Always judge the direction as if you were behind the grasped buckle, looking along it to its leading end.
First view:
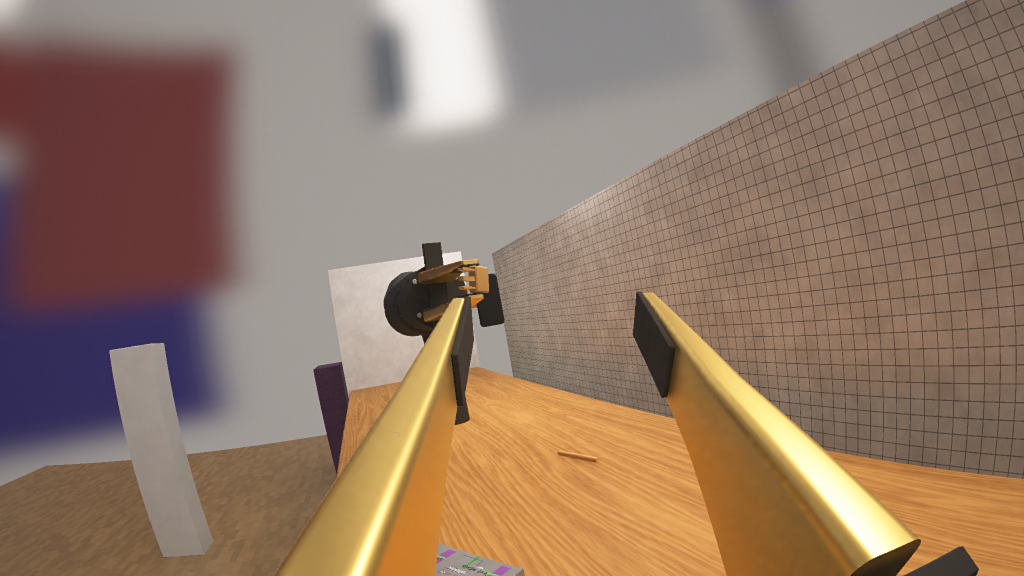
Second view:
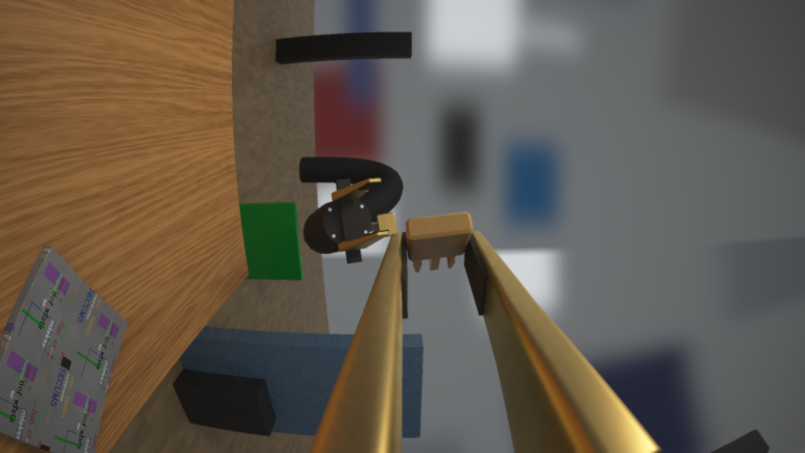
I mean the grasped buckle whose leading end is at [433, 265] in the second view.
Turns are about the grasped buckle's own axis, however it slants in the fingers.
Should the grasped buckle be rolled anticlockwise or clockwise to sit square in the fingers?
Clockwise
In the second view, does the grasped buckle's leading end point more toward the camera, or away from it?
Away
